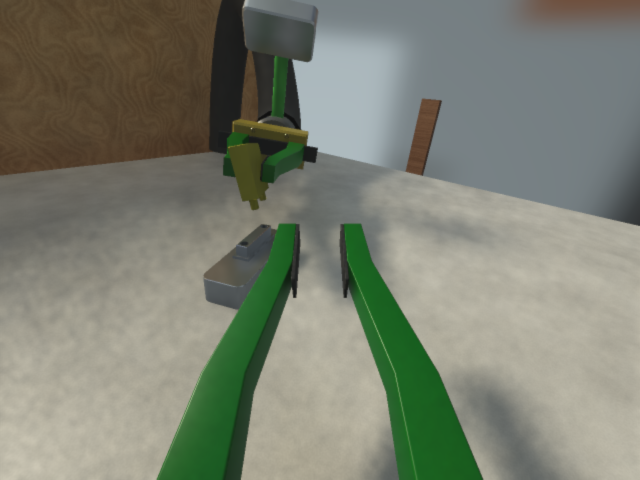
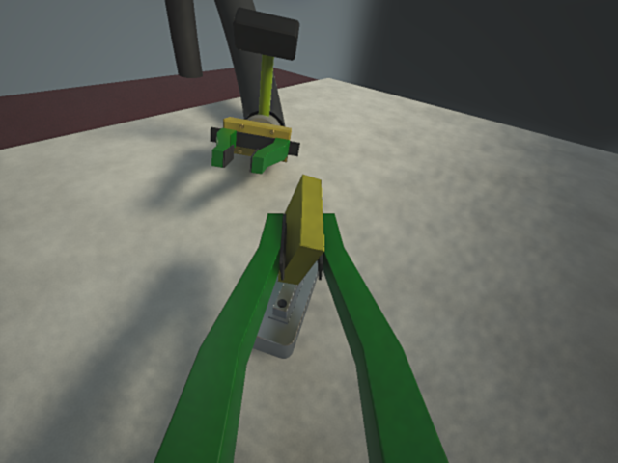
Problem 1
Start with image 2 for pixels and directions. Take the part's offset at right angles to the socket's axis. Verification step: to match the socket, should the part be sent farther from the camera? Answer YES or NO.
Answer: NO

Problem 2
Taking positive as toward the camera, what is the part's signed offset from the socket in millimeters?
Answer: -1.6 mm

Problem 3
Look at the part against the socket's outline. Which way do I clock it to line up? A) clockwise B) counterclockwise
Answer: A

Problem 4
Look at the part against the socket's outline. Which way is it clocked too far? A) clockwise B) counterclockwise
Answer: B

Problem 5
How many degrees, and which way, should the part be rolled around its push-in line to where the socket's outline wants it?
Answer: 18° clockwise.

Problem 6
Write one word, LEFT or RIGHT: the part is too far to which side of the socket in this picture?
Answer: LEFT

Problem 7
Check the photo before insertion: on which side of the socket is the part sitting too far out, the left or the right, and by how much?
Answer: The left, 4.4 mm

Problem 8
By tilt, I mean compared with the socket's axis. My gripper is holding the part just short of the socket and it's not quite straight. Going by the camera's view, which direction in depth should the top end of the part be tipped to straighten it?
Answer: Away from the camera

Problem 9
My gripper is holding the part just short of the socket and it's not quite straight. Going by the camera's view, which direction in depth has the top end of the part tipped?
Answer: Toward the camera

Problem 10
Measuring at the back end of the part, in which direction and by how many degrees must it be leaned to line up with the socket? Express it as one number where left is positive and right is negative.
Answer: +15°

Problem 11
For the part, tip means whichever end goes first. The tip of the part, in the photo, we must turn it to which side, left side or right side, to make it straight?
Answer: right

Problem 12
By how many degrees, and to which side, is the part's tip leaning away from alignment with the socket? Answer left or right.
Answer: 15 degrees, left
